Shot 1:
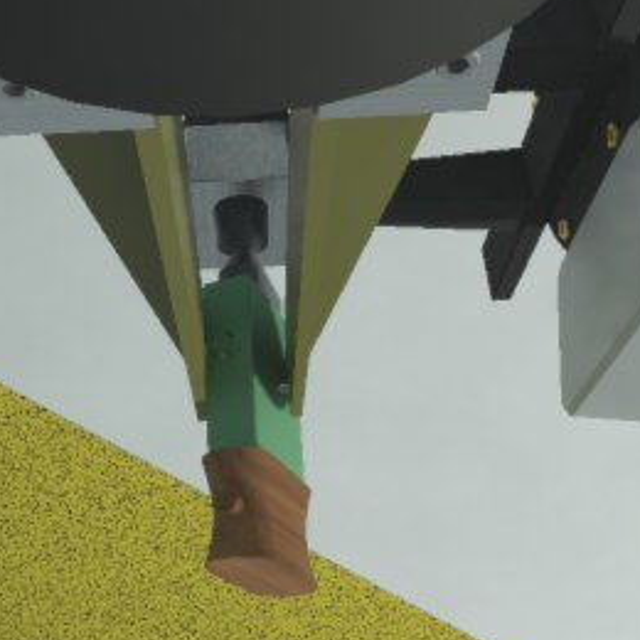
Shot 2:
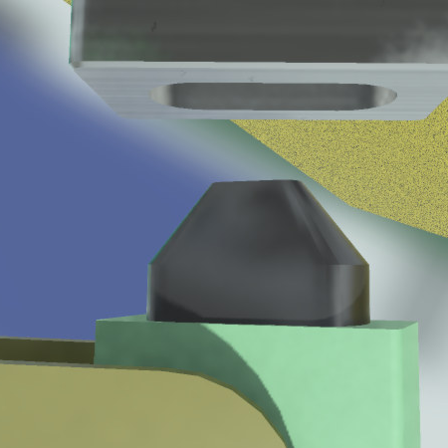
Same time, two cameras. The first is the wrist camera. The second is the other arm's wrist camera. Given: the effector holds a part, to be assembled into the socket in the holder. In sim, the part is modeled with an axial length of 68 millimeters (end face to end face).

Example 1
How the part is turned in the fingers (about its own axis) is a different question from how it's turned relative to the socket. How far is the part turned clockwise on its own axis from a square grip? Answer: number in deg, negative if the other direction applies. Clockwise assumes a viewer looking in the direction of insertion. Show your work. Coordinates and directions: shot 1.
Across its leading end, its midline runs from x=240, y=259 to x=256, y=255
Square in the fingers, that would run from x=240, y=257 to x=257, y=257
So it's rolled about 20° counterclockwise
=> -20
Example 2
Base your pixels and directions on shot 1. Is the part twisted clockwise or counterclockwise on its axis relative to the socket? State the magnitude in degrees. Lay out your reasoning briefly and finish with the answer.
Across its leading end, its midline runs from x=240, y=259 to x=256, y=255
Matched to the socket, that would run from x=240, y=257 to x=257, y=257
So it's rolled about 20° counterclockwise
=> counterclockwise, 20°
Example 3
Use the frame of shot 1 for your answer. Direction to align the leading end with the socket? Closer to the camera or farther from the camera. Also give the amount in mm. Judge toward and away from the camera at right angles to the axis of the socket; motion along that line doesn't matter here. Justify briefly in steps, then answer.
Shot 1: leading end at x=248, y=257, socket at x=241, y=227
Shot 2: leading end at x=256, y=182, socket at x=273, y=97
Let g be the gap along the axis, d the offset away from shot 1's camera, and s the offset to the right in shot 1
s ≈ 1.2 mm
In shot 1 it looks 6.3 mm out along the axis: 0.84 g + 0.55 d = 6.3
In shot 2 it looks -1.5 mm across the axis (right is positive): 1.0 d = -1.5
Solving: g = 8.5 mm, d = -1.5 mm
=> farther, 1.5 mm
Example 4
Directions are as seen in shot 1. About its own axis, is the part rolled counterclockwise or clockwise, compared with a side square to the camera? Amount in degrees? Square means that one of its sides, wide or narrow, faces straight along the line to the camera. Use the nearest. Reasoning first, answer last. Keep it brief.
Across its leading end, its midline runs from x=240, y=259 to x=256, y=255
Square to the camera, that would run from x=240, y=258 to x=257, y=257
So it's rolled about 19° counterclockwise
=> counterclockwise, 19°
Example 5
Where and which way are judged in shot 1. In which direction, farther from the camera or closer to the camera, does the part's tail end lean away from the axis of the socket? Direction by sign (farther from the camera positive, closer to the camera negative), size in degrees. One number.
0
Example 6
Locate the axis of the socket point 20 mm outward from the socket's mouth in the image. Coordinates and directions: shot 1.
x=245, y=309
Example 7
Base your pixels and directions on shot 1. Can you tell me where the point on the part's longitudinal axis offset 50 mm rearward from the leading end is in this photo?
x=259, y=483
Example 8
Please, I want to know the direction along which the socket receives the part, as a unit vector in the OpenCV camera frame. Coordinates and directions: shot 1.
[-0.03, -0.92, 0.40]
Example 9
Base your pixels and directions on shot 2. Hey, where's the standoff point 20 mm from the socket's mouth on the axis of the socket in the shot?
x=272, y=305
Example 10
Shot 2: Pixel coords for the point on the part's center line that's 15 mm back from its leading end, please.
x=255, y=345
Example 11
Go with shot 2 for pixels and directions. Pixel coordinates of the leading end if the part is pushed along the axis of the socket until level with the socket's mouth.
x=257, y=94
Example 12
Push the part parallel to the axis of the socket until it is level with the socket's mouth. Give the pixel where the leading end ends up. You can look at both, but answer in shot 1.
x=247, y=223
